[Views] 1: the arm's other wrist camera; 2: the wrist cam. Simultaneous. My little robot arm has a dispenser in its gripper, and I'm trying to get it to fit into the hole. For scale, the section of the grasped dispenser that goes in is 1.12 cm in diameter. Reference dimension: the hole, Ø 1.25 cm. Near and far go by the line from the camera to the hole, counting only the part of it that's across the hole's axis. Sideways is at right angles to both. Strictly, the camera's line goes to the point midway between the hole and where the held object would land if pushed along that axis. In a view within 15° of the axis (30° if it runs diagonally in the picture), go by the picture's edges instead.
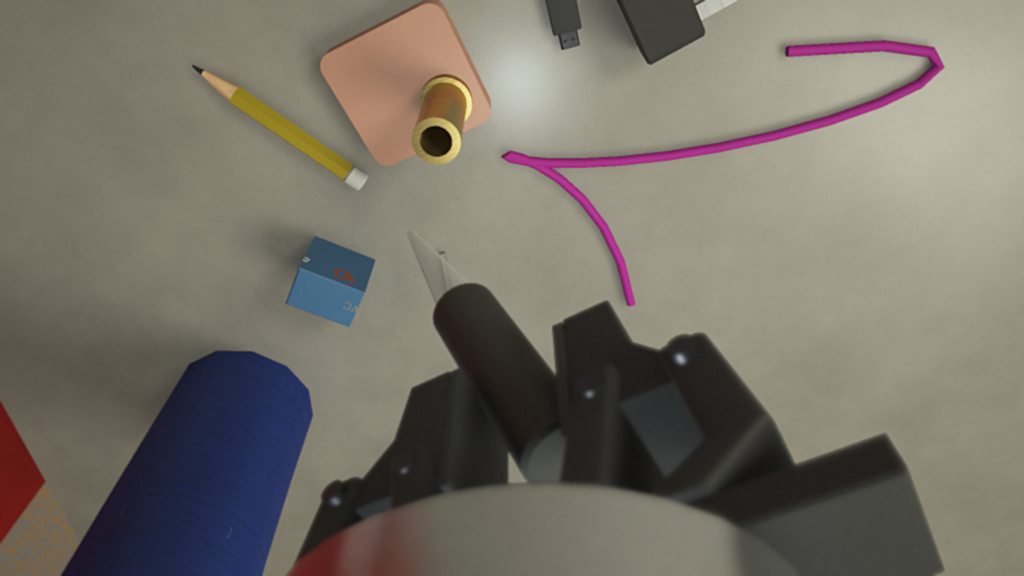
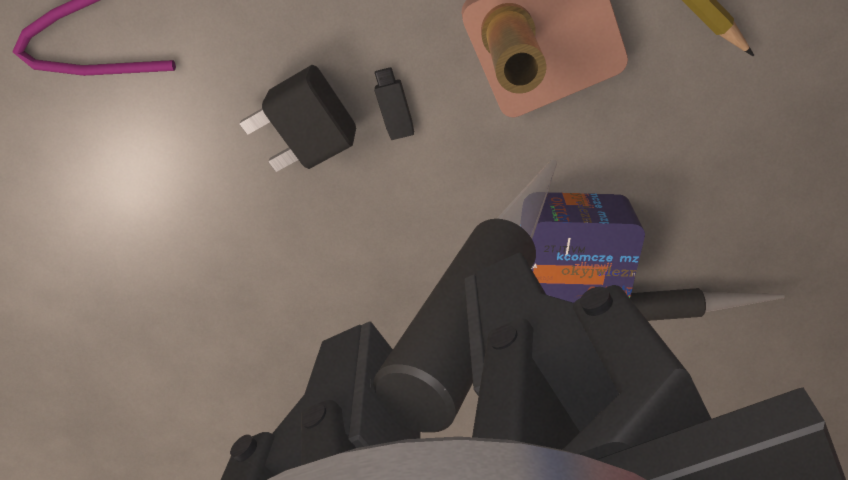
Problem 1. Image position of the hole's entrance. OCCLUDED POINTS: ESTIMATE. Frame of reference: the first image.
(436, 141)
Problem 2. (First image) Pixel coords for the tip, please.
(410, 233)
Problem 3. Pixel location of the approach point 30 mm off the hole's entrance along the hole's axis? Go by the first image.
(428, 173)
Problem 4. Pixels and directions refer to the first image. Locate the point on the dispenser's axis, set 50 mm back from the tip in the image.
(472, 323)
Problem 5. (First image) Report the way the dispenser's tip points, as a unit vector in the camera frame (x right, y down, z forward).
[-0.40, -0.48, 0.78]
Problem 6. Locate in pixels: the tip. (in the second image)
(553, 163)
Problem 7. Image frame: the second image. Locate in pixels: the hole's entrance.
(520, 69)
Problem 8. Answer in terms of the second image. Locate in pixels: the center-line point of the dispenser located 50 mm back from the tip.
(495, 260)
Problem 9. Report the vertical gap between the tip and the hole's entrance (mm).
74.7 mm
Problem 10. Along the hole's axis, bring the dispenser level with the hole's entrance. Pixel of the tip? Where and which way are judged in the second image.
(521, 71)
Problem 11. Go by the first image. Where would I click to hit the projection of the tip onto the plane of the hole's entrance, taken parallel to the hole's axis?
(435, 139)
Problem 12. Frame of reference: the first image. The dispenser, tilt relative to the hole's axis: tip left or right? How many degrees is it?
Left, 21.8°
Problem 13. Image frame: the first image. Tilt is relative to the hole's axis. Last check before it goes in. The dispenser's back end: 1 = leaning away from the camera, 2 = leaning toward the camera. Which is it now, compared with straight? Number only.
2
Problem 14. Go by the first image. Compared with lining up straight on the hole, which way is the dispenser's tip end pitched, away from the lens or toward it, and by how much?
Away from the lens, 8.8°
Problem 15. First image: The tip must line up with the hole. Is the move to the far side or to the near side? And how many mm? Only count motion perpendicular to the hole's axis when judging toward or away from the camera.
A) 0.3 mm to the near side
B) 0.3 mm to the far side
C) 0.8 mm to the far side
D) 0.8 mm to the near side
C
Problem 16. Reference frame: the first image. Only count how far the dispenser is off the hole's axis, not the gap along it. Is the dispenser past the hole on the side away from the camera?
No
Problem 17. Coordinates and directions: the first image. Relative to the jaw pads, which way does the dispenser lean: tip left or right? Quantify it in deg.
Left, 21.0°
